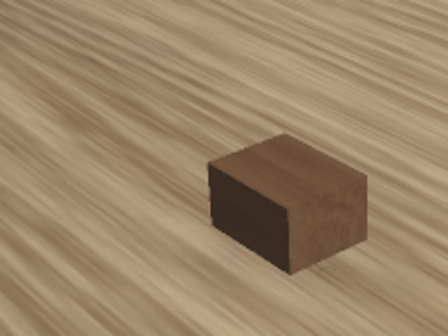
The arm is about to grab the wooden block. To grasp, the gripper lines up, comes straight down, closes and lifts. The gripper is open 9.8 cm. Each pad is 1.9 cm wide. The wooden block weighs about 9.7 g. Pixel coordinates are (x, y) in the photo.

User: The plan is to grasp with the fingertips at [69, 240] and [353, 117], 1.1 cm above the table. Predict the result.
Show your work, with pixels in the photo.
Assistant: Way in: clear.
The fingers overlap it by 0.8 cm from their tips.
Width at the pads: 2.5 cm
Once gripped, the pads press on it head-on.
Weight: about 9.7 g
Center of mass: [287, 201], 1.5 cm horizontally from the middle of where it's gripped
The pads can hold that.
Answer: It's held firmly, and lifts cleanly.
